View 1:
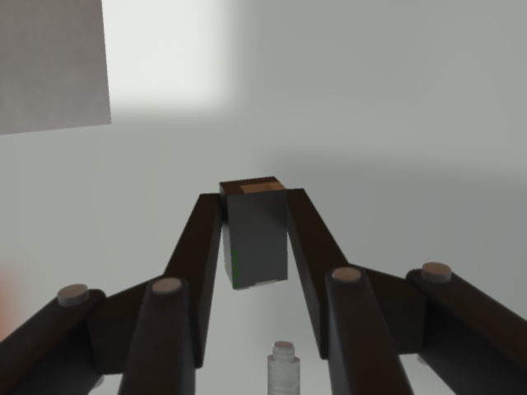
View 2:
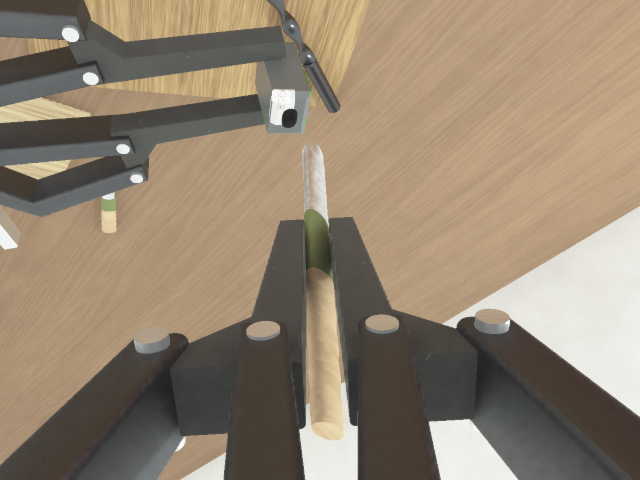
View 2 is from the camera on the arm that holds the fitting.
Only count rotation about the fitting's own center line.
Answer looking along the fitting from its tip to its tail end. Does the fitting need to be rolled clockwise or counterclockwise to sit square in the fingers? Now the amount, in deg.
15.9° counterclockwise
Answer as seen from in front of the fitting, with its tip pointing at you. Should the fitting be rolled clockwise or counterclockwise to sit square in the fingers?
counterclockwise
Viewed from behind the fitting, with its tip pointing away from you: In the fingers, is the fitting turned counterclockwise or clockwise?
counterclockwise
